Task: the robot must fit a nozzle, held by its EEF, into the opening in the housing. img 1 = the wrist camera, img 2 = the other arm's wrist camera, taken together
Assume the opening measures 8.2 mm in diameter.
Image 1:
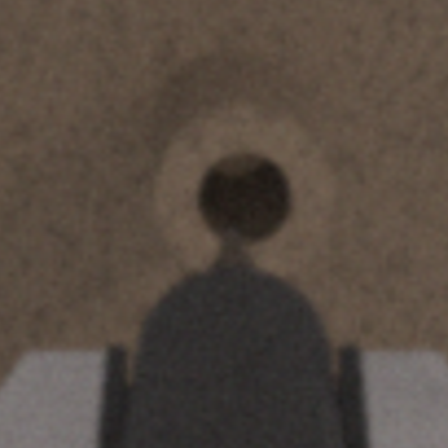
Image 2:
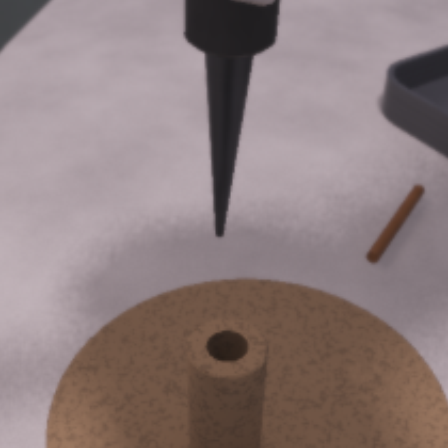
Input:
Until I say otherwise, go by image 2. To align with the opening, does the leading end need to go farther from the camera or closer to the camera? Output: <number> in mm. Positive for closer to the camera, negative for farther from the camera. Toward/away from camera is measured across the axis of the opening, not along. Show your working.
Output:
Leading end at [219, 234], opening at [227, 346]
Gap along the axis ≈ 29.9 mm
Pushed straight in, it lands at [217, 355]
Its miss has a component of 9.6 px closer to the camera
Scale that way ≈ 3.84 px/mm
Offset = 9.6 / 3.84 = 2.5 mm
Final answer: -2.5
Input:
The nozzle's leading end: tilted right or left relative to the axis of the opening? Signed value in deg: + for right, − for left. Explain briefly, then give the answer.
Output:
Leading end at [219, 234]
30 mm back along its center line: [228, 75]
If it were straight, that would be at [222, 72]
The difference has a component of 5.8 px right
At about 7.22 px/mm, that's 5.8 / 7.22 = 0.8 mm
Its tail end leans asin(0.8 / 30) = 2° that way, so its leading end points left
Final answer: -2
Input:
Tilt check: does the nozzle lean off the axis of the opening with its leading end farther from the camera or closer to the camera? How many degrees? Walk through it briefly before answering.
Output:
Leading end at [219, 234]
30 mm back along its center line: [228, 75]
If it were straight, that would be at [222, 72]
The difference has a component of 2.3 px closer to the camera
At about 3.23 px/mm, that's 2.3 / 3.23 = 0.7 mm
Its tail end leans asin(0.7 / 30) = 1° that way, so its leading end points farther from the camera
Final answer: 1° farther
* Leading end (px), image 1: [233, 238]
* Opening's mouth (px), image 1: [244, 198]
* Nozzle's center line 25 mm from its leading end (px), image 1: [233, 317]
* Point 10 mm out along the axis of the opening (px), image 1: [248, 220]
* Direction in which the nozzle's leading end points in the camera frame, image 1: [0.00, -0.21, 0.98]
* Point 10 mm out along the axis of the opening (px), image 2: [228, 309]
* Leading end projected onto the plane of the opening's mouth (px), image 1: [222, 170]
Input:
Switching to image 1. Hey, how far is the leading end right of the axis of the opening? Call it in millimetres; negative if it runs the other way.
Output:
-1.9
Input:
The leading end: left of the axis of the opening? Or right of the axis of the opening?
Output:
Left
